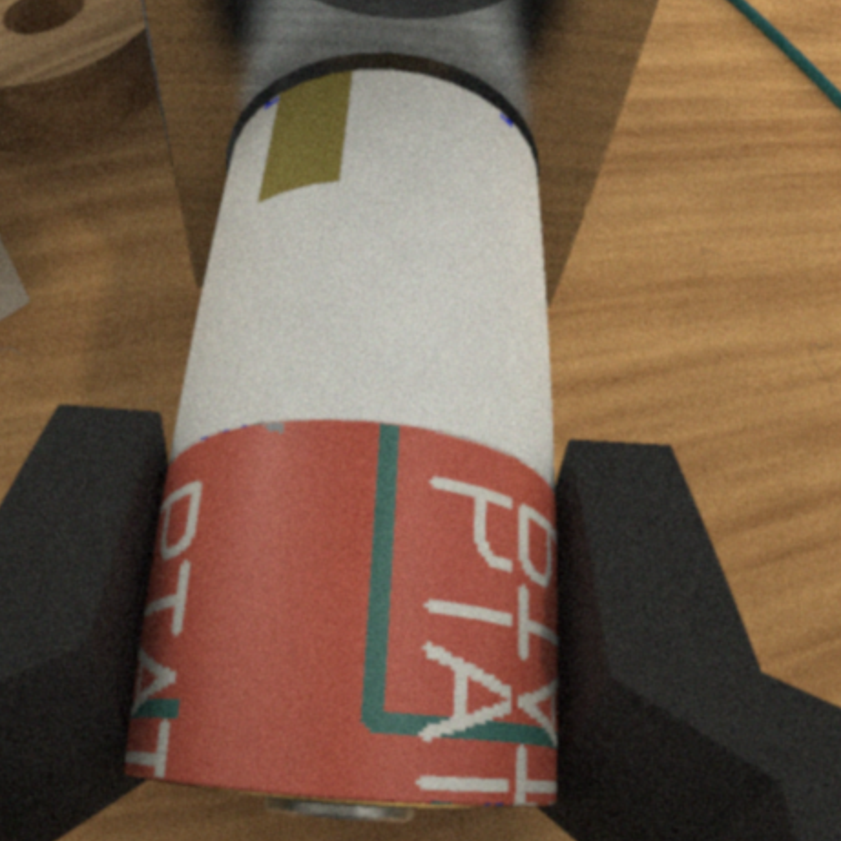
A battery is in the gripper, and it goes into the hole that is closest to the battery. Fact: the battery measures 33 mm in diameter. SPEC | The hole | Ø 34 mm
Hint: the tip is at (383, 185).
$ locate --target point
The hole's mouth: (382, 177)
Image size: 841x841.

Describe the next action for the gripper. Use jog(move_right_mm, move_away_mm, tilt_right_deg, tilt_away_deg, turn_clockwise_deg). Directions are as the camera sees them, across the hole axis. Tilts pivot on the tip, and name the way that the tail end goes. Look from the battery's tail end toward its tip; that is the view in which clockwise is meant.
jog(-0.2, -0.4, 1, -2, 0)

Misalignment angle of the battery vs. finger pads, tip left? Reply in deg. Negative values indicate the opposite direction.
0

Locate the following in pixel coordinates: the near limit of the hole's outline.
(387, 52)

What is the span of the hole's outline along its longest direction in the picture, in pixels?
313

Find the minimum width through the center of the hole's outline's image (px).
220

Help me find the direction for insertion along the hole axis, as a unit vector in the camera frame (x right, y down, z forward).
[0.03, -0.86, 0.51]

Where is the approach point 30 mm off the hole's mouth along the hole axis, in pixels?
(371, 425)

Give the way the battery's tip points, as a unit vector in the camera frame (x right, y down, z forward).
[0.06, -0.87, 0.48]

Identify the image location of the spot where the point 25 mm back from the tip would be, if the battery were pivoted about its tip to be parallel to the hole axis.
(375, 385)

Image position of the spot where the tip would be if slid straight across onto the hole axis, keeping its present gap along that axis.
(381, 182)

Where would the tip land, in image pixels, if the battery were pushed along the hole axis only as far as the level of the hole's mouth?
(383, 180)
